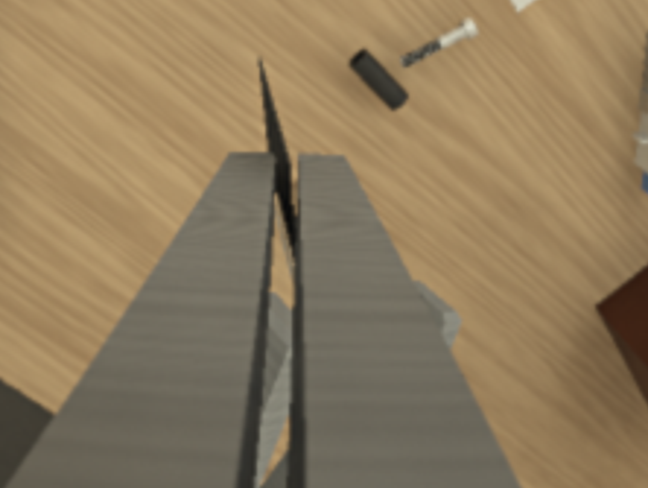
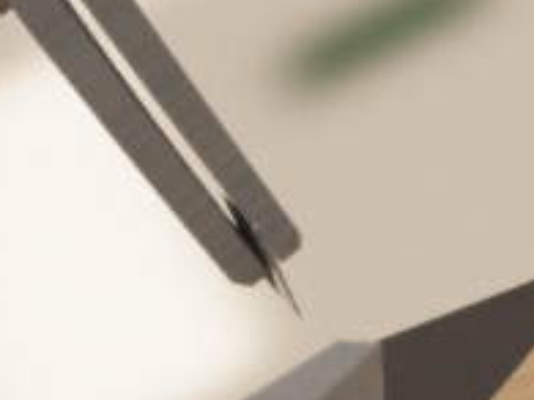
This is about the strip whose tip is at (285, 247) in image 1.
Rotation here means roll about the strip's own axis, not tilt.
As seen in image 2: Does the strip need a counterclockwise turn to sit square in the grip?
yes
